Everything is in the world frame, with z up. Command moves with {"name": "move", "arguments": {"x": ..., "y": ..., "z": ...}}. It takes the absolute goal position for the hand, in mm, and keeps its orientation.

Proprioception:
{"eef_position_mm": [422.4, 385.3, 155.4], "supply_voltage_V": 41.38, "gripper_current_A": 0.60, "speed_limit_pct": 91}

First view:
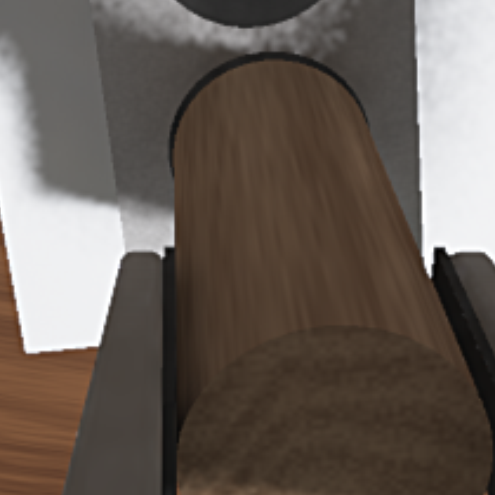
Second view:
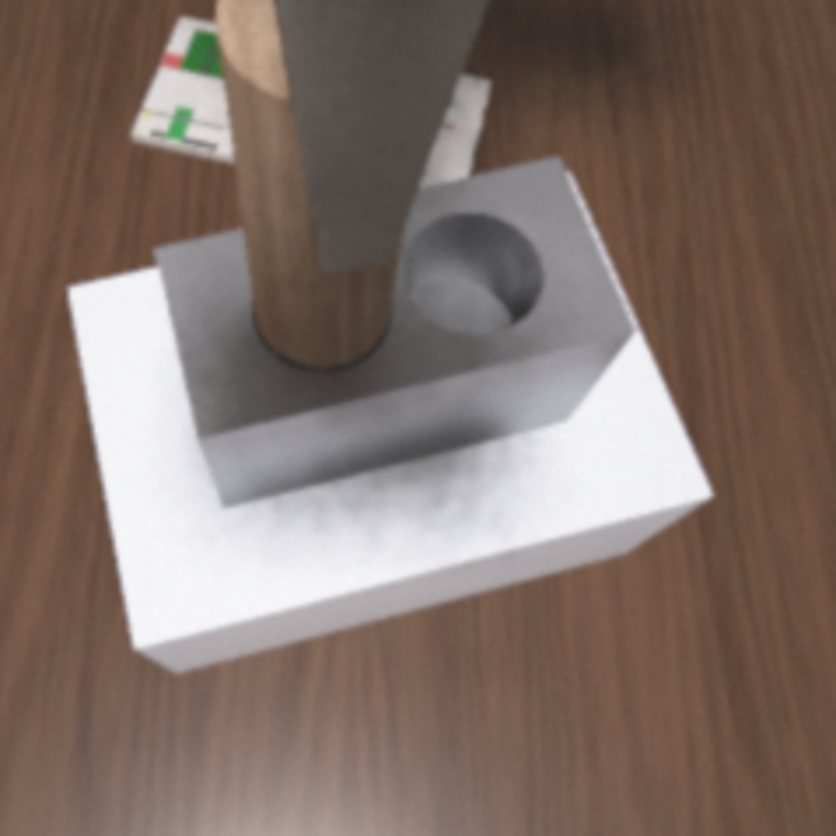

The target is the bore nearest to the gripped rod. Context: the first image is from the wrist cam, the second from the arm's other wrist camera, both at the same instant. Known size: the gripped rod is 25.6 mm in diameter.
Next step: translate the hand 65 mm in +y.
{"name": "move", "arguments": {"x": 422.4, "y": 450.3, "z": 155.4}}
